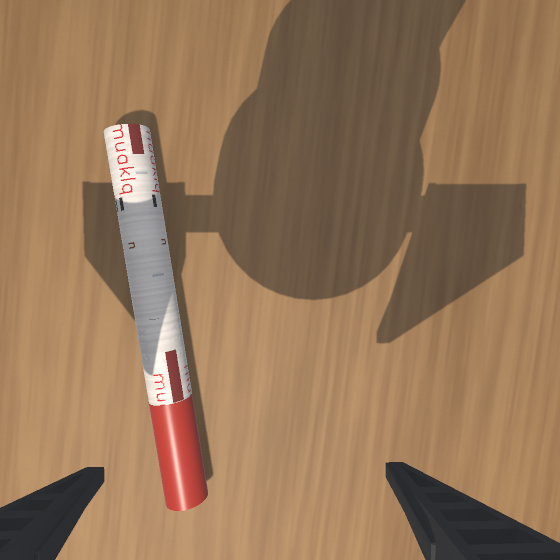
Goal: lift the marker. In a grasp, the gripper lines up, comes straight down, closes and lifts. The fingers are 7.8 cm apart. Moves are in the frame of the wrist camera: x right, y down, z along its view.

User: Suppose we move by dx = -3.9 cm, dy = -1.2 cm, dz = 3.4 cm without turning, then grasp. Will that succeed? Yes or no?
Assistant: No

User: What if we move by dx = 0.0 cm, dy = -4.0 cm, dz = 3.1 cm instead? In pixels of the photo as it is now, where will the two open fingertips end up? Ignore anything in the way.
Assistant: [141, 317] and [363, 316]

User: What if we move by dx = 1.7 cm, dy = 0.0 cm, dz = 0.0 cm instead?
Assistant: [165, 474] and [444, 469]

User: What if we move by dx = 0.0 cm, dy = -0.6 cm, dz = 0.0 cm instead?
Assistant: [104, 450] and [385, 446]

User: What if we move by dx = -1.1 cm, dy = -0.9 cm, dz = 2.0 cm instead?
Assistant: [96, 417] and [336, 414]

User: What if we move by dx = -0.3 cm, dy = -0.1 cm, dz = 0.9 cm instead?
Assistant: [106, 455] and [366, 451]

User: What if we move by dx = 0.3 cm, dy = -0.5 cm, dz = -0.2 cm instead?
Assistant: [112, 459] and [397, 454]

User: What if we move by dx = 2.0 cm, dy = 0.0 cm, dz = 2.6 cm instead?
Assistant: [195, 438] and [423, 435]
